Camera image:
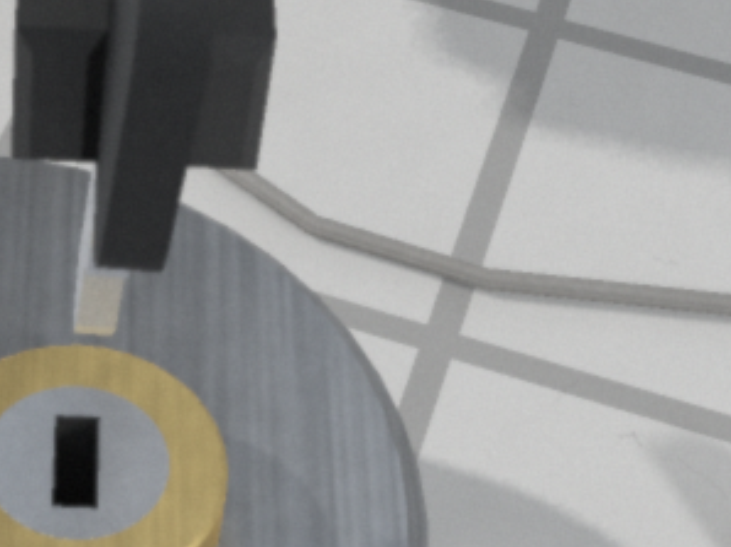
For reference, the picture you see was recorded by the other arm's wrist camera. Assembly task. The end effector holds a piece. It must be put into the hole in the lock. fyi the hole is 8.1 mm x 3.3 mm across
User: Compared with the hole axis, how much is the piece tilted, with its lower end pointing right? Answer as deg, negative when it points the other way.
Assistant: -3
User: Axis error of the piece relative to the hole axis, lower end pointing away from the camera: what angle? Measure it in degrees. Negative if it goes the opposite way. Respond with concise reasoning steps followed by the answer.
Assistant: If it were straight, the piece would be seen about 39° from end-on
It's seen about 32° from end-on
Its rear end leans 39 - 32 = 7° toward the camera, so its lower end points away from the camera
Answer: 7
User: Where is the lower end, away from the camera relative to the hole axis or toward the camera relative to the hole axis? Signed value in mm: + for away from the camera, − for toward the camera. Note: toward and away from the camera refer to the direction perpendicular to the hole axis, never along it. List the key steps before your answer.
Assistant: Lower end at (93, 320), hole at (76, 461)
Gap along the axis ≈ 9.2 mm
Pushed straight in, it lands at (88, 398)
Its miss has a component of 63.5 px away from the camera
Scale that way ≈ 11.04 px/mm
Offset = 63.5 / 11.04 = 5.8 mm
Answer: 5.8
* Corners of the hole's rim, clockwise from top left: (55, 415), (100, 417), (97, 509), (51, 507)
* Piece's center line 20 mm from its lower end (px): (123, 151)
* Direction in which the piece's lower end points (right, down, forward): [-0.07, 0.49, 0.87]
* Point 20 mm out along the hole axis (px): (86, 283)
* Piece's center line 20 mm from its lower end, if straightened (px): (106, 119)
